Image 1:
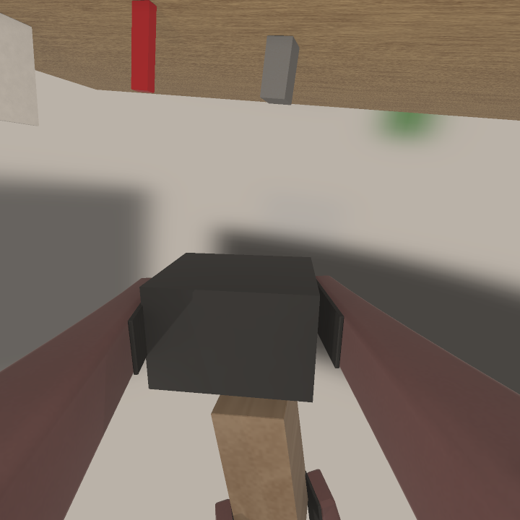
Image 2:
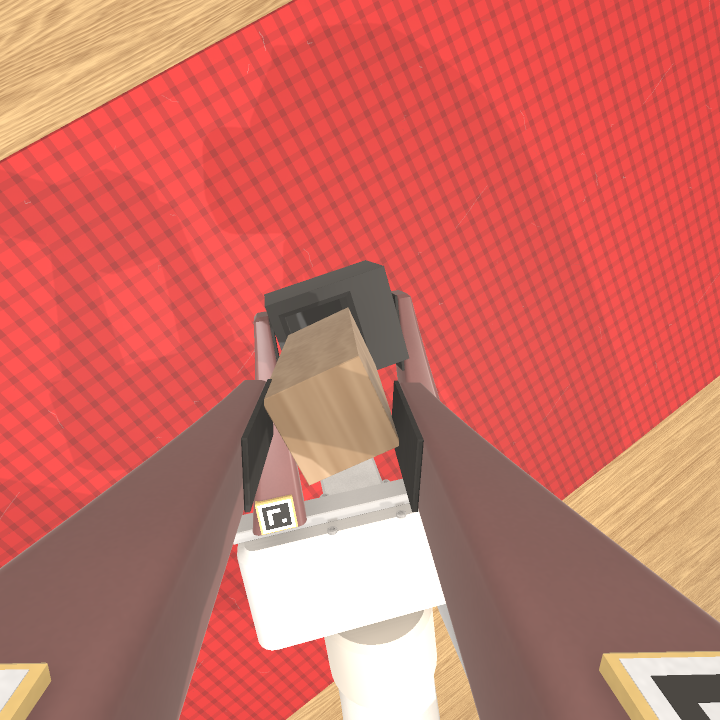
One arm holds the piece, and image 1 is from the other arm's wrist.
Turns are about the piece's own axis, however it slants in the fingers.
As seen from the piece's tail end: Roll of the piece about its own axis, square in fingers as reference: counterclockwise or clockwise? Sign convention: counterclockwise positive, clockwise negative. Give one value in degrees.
27
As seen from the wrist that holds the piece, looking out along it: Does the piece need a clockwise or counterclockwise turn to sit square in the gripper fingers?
Clockwise
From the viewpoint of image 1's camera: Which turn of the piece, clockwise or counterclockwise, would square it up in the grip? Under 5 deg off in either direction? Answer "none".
Counterclockwise
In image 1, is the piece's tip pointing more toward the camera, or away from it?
Toward
